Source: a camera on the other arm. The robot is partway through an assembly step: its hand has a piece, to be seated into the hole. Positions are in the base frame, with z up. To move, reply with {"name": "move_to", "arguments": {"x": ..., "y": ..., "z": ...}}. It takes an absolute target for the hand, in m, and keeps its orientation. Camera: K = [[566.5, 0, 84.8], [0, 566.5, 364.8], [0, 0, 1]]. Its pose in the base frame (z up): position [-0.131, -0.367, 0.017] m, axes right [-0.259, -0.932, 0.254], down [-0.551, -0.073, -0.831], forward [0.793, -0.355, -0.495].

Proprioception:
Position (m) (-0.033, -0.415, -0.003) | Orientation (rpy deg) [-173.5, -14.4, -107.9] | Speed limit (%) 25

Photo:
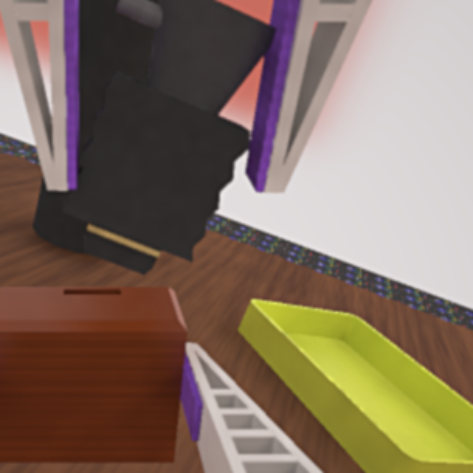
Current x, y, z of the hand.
(-0.033, -0.415, -0.003)
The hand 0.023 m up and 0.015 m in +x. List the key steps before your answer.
Now at (-0.033, -0.415, -0.003)
Move by (0.015, 0.000, 0.023)
x: -0.033 + 0.015 = -0.018
y: -0.415 + 0.000 = -0.415
z: -0.003 + 0.023 = 0.020
Answer: {"name": "move_to", "arguments": {"x": -0.018, "y": -0.415, "z": 0.020}}
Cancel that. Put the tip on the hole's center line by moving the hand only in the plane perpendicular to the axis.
{"name": "move_to", "arguments": {"x": 0.000, "y": -0.420, "z": -0.004}}
